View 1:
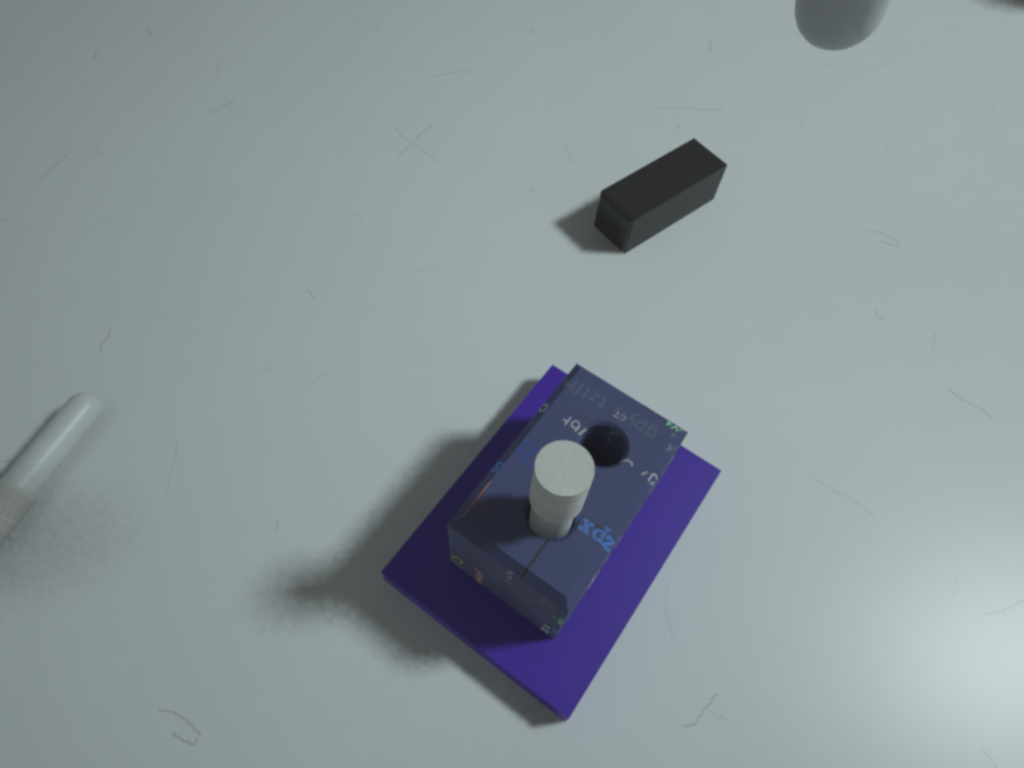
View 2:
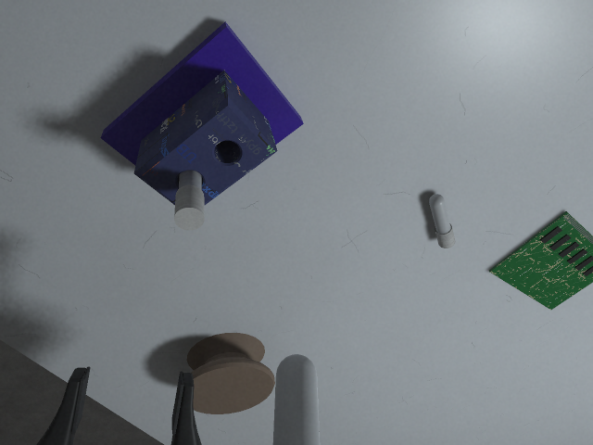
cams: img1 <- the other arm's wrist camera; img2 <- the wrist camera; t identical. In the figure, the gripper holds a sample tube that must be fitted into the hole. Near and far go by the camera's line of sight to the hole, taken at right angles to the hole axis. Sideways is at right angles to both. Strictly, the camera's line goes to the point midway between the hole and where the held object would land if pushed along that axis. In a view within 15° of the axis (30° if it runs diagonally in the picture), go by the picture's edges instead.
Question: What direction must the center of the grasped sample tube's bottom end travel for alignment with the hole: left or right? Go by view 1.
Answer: left
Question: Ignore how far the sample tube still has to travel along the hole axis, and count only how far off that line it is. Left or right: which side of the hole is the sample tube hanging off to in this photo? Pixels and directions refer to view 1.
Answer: right
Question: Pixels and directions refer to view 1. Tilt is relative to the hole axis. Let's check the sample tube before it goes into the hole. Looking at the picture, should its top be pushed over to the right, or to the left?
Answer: Right
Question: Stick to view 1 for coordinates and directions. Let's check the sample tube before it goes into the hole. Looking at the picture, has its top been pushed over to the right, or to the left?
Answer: Left
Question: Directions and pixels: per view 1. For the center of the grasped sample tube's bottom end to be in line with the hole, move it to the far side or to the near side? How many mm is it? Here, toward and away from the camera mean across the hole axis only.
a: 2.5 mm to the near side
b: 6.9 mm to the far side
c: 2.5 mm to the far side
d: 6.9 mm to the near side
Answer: d
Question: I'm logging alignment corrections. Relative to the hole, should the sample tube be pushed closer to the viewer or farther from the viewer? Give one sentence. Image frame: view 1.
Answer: It should be pushed closer to the viewer.
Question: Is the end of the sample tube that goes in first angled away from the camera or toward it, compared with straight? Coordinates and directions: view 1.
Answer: away
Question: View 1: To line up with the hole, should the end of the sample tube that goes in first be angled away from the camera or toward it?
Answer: toward
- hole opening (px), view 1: [602, 444]
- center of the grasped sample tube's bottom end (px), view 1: [829, 40]
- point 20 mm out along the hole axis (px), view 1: [620, 397]
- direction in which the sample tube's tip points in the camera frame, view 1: [0.13, 0.44, 0.89]
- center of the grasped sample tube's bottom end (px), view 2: [296, 357]
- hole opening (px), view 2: [227, 153]
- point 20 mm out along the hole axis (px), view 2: [230, 183]
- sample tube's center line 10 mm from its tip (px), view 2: [296, 404]
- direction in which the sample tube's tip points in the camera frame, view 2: [0.00, -0.64, 0.77]
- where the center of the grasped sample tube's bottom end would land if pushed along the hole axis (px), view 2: [253, 149]
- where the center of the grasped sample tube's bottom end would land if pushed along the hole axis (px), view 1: [645, 430]
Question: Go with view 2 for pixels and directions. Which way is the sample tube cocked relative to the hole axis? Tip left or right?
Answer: right
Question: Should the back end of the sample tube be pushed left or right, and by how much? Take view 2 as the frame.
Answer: Right, 11°
